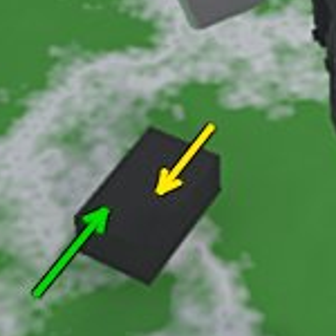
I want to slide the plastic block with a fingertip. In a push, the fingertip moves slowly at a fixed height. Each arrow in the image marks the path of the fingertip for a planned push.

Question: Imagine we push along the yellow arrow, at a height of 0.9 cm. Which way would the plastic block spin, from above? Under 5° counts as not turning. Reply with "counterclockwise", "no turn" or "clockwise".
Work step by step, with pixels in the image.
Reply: The push goes from (210, 127) to (160, 190).
In the image, it goes mostly down.
The center of mass is at (149, 203).
The push's line passes through the center of mass.
Pushing down, through the center of mass, slides it with almost no turn.
Answer: no turn
